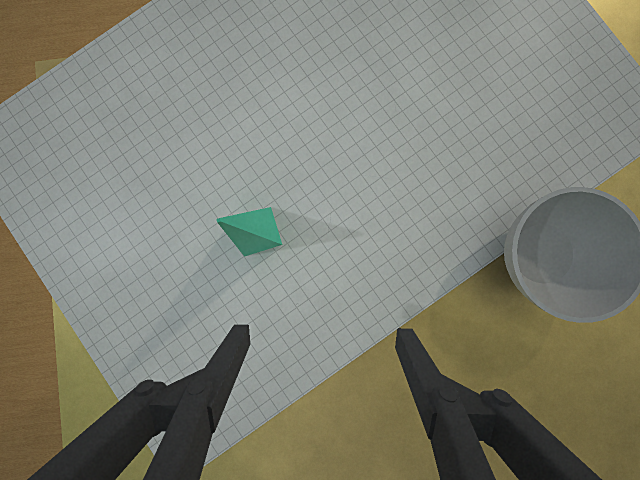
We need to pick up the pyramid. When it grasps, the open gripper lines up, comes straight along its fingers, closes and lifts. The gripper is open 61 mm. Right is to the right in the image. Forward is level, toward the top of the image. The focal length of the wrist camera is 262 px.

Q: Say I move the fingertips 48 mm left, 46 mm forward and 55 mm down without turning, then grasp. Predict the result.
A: It's held firmly, and lifts cleanly.
